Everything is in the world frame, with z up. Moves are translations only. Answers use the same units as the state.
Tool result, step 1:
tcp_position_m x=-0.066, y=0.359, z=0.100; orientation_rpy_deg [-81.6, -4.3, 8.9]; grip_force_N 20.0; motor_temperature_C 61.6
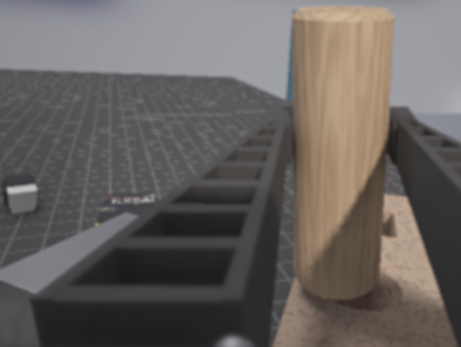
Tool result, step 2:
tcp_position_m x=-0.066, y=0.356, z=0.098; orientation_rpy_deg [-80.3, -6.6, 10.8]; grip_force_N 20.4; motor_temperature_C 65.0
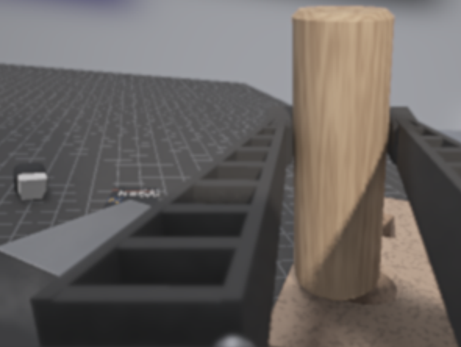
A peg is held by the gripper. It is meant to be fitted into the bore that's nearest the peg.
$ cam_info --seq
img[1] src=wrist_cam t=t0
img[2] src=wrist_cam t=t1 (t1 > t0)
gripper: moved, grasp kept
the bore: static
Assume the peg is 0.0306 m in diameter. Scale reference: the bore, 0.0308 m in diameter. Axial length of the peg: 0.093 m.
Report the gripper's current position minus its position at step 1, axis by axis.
x=0.000, y=-0.003, z=-0.002
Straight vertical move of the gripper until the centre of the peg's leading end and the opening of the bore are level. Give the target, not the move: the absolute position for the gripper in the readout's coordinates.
x=-0.066, y=0.356, z=0.094
